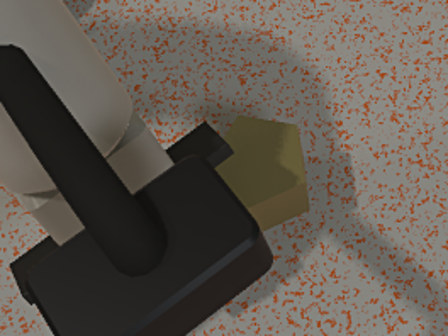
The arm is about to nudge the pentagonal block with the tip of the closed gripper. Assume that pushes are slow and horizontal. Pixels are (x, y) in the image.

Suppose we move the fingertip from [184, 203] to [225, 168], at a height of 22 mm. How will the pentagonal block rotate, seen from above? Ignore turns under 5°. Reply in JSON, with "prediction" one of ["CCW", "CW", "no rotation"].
{"prediction": "CW"}
